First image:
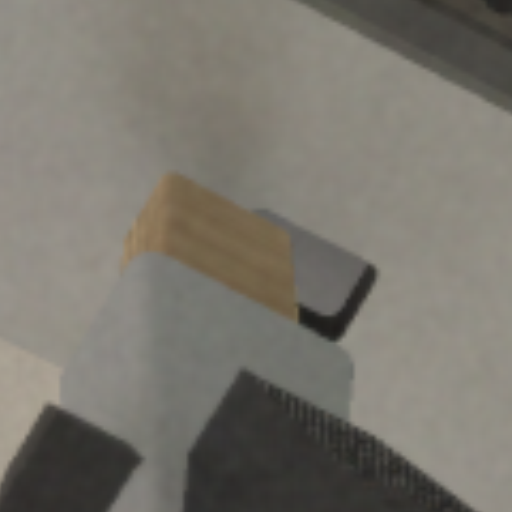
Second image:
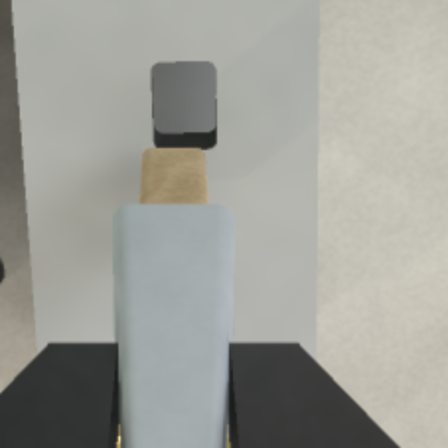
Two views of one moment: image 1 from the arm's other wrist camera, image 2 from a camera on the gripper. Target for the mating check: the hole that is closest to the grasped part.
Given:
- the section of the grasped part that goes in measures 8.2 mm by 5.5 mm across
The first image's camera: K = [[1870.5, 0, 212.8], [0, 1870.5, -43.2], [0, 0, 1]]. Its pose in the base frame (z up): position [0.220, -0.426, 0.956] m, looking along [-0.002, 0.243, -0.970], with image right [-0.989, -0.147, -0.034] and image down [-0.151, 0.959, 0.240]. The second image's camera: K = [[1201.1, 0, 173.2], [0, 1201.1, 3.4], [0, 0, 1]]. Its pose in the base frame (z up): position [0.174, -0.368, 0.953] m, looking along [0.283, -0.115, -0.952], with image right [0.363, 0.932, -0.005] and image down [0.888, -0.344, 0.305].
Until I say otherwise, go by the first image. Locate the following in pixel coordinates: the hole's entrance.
[295, 276]
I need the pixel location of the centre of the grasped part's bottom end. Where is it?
[207, 238]
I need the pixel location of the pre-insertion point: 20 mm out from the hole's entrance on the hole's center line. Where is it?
[299, 445]
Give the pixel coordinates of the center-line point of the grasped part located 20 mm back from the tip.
[206, 418]
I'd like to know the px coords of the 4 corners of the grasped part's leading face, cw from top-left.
[169, 168], [291, 233], [244, 307], [123, 244]
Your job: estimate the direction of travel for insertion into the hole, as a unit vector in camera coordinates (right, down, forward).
[0.03, -0.24, 0.97]
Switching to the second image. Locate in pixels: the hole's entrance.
[184, 106]
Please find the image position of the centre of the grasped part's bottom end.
[173, 190]
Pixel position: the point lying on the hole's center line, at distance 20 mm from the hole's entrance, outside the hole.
[185, 212]
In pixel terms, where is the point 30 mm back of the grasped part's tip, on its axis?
[173, 387]
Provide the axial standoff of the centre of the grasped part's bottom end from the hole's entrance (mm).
4 mm
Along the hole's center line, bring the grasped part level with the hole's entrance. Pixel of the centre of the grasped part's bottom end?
[173, 170]
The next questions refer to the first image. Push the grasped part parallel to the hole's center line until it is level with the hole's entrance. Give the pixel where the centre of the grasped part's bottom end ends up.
[210, 212]
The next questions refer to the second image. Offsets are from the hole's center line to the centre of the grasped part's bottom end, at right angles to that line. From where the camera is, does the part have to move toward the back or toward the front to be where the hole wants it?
front
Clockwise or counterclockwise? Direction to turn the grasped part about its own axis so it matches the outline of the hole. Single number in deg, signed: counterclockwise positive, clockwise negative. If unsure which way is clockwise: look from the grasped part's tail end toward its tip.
2
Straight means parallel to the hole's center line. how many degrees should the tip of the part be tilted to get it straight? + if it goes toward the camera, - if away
+2°
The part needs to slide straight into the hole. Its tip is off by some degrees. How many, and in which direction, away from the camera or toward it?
2 degrees, away from the camera.
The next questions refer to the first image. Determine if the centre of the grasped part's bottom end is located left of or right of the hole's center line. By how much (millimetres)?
left, 5 mm
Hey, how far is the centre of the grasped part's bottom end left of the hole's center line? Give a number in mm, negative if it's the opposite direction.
5
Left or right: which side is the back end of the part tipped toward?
Right
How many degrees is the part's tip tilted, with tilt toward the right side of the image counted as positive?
-2°
